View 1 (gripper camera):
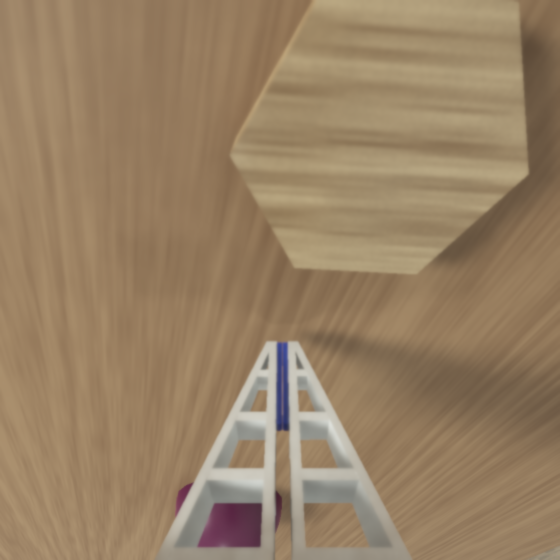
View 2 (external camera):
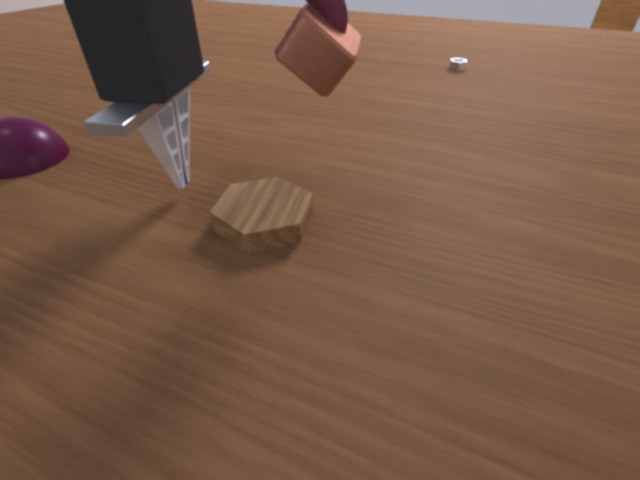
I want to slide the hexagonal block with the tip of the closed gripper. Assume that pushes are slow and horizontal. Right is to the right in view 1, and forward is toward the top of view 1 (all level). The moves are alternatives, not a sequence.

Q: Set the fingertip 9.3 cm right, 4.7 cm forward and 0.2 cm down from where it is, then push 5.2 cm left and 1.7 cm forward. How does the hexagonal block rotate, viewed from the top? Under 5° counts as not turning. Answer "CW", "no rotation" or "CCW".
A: CCW

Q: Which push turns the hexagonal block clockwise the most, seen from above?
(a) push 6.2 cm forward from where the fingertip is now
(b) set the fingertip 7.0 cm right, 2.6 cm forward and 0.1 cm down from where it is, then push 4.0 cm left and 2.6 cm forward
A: (a)

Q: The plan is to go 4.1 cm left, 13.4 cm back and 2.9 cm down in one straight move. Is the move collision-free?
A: No

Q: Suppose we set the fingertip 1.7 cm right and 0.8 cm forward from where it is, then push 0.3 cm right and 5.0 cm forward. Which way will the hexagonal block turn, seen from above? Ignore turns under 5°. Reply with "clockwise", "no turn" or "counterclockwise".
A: no turn

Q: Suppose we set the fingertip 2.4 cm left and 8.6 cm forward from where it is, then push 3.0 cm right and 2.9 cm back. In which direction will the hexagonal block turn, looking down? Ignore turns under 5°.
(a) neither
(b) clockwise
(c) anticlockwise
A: c

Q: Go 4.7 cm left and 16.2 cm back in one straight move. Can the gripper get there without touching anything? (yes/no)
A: no

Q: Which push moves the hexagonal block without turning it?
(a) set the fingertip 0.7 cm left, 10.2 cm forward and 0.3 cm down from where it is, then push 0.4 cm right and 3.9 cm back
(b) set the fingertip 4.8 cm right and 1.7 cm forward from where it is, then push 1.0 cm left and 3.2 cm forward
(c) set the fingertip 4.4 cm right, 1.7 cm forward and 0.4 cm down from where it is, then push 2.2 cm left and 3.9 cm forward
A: (c)

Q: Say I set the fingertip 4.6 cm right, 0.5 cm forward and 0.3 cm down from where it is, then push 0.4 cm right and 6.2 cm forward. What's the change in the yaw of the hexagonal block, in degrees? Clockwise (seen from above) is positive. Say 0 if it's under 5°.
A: -21

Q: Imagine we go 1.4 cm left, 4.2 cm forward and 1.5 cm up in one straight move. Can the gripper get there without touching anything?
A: Yes.

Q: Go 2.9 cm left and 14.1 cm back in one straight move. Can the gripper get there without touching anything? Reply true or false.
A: false

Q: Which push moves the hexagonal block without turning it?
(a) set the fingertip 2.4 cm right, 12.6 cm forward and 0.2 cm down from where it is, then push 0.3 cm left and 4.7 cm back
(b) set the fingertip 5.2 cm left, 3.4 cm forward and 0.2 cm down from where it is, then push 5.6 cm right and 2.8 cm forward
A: (a)

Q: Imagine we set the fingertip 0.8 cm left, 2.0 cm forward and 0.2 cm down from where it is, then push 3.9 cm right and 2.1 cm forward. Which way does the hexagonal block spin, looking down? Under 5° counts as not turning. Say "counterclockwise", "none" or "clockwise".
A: counterclockwise
